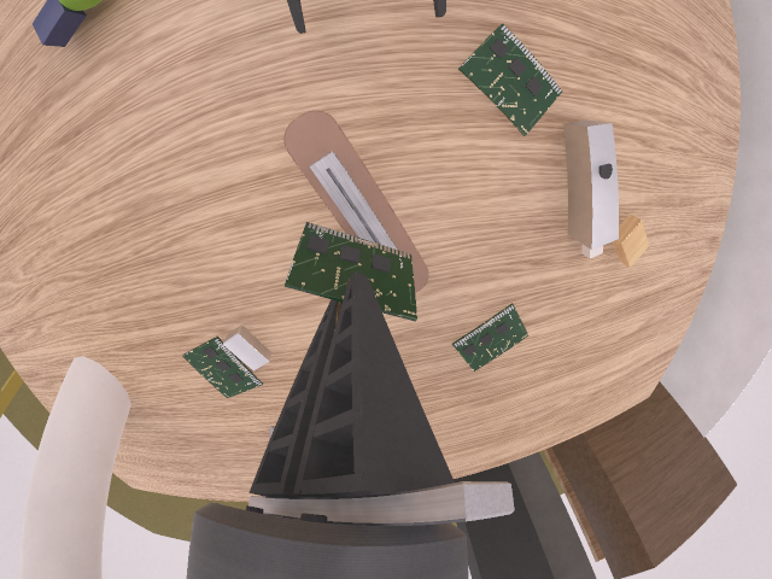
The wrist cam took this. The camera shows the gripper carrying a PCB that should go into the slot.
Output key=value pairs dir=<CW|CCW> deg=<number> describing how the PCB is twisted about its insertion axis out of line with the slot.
dir=CCW deg=38.5

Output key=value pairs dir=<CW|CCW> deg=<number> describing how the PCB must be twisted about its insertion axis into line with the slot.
dir=CW deg=38.5

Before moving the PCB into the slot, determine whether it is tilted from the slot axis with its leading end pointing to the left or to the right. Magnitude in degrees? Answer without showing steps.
Right, 9.3 degrees

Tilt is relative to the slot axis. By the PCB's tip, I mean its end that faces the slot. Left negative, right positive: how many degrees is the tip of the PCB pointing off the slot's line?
9.3°

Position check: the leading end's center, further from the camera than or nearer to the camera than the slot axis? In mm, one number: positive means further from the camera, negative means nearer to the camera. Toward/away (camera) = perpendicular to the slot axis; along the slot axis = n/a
9.3

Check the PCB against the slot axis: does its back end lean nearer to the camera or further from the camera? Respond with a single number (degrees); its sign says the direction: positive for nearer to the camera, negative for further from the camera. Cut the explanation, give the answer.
-13.7

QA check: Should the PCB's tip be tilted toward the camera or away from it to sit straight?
The tip should be tilted 13.7° away from the camera.

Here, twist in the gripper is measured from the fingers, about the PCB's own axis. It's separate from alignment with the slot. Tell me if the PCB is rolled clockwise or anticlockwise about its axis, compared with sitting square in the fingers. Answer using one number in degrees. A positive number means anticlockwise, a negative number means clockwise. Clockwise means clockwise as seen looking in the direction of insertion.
19.1
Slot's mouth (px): (357, 212)
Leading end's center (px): (360, 239)
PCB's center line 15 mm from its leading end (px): (357, 259)
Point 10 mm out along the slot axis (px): (358, 218)
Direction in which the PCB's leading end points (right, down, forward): [0.00, -0.71, 0.70]
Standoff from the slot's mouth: 12.6 mm
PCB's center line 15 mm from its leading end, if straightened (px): (362, 252)
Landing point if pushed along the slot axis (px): (358, 230)
